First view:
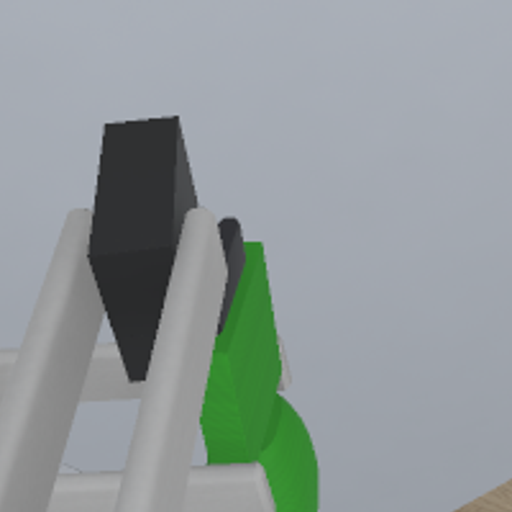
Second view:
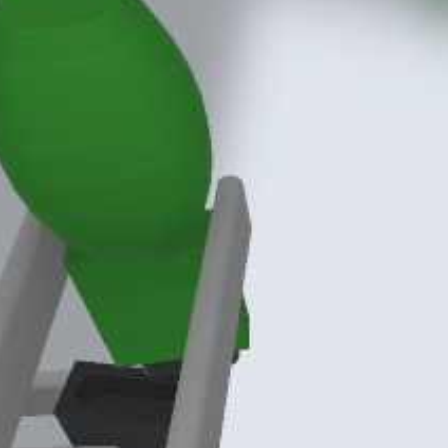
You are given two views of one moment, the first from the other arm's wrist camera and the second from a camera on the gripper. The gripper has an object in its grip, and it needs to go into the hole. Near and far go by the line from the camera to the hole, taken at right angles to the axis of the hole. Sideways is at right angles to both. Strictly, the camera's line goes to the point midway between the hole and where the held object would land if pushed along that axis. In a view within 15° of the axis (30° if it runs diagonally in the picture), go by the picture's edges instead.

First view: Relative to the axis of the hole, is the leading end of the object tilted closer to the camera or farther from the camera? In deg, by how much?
2° farther
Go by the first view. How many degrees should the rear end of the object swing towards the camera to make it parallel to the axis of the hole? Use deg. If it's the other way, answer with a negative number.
-2
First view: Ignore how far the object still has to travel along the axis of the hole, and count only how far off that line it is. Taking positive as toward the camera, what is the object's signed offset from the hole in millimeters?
-8.0 mm
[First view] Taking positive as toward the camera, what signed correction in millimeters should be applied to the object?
+8.0 mm
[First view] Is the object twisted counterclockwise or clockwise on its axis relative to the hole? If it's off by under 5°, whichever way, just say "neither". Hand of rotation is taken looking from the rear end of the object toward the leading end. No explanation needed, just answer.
Counterclockwise
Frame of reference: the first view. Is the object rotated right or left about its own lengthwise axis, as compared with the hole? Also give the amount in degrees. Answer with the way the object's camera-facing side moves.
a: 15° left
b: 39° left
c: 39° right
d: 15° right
a
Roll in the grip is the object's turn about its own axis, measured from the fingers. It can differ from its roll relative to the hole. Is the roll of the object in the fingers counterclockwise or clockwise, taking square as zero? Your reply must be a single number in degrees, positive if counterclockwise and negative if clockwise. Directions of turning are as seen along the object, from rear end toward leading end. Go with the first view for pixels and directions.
6
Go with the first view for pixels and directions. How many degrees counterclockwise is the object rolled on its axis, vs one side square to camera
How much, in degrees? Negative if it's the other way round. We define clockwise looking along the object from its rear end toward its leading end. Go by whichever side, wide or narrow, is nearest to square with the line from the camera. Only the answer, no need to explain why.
23
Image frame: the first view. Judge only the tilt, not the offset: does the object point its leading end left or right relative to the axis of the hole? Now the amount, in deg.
1° right
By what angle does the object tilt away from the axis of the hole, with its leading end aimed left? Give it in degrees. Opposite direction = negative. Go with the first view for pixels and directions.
-1
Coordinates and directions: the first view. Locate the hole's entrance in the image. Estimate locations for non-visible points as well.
(170, 307)
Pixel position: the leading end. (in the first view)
(216, 255)
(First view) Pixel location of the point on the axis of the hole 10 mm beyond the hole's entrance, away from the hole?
(182, 352)
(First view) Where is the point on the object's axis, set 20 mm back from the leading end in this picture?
(234, 345)
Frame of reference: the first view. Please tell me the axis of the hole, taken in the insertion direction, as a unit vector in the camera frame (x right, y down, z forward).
[0.01, -0.77, -0.64]
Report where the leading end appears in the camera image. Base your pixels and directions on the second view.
(193, 363)
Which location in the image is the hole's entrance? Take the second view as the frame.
(129, 392)
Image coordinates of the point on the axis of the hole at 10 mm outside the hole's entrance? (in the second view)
(117, 365)
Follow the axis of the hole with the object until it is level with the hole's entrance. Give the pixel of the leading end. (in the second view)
(194, 366)
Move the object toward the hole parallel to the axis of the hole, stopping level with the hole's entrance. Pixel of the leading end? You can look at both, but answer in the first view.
(215, 249)
